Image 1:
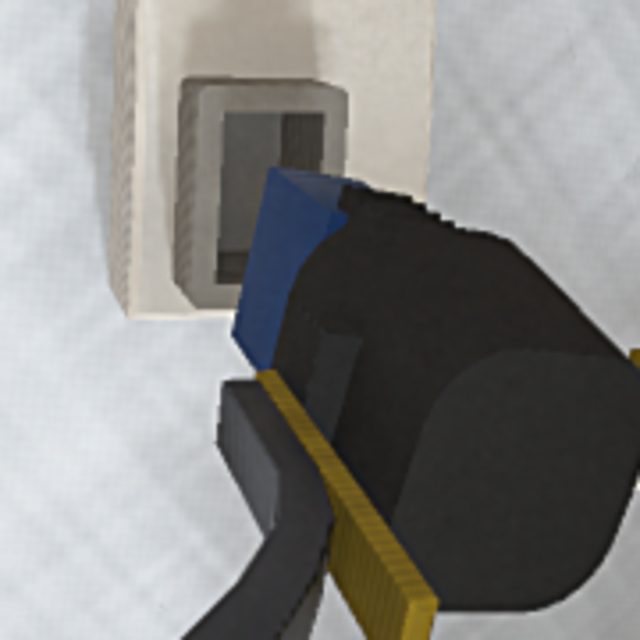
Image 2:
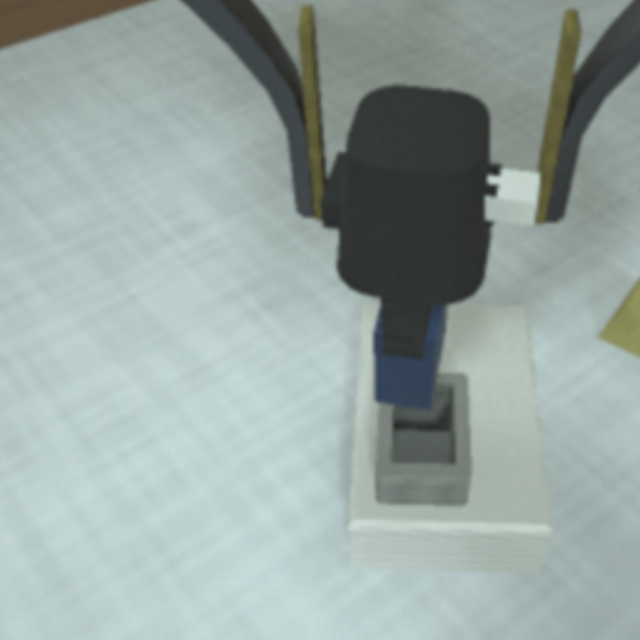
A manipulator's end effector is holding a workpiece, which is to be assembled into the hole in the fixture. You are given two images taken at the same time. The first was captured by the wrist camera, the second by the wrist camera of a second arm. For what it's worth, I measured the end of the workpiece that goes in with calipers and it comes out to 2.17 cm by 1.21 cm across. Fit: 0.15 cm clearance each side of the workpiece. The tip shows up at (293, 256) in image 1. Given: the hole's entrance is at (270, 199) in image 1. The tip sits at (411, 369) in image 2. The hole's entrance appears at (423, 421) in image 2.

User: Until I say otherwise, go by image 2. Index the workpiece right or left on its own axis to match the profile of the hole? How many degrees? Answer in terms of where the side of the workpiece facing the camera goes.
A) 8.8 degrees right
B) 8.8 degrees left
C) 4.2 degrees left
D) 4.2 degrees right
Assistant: A
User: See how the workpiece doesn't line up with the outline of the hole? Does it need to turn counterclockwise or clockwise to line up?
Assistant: counterclockwise
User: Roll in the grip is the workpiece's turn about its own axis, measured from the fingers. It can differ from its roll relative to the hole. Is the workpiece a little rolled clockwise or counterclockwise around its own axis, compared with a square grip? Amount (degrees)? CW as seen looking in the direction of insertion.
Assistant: clockwise, 8.8 degrees
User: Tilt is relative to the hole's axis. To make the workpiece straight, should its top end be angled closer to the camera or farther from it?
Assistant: It should be angled farther from the camera.
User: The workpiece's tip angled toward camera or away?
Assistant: away
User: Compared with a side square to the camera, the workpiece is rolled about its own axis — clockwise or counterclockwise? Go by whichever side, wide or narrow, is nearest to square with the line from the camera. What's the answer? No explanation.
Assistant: clockwise
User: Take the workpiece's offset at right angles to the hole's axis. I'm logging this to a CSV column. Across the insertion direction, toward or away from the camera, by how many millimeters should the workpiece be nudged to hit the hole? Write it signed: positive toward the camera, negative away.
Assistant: -2.8
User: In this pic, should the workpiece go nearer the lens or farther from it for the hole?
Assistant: Farther
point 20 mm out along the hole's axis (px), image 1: (317, 231)
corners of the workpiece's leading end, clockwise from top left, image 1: (268, 168), (354, 181), (315, 339), (231, 329)
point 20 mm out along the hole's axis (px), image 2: (427, 366)
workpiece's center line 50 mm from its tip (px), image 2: (417, 182)
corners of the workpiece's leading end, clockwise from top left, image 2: (393, 330), (443, 337), (429, 410), (376, 402)
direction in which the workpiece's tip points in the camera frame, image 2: [0.00, 0.58, 0.81]
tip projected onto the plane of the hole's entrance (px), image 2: (408, 430)
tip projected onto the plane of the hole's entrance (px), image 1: (245, 218)
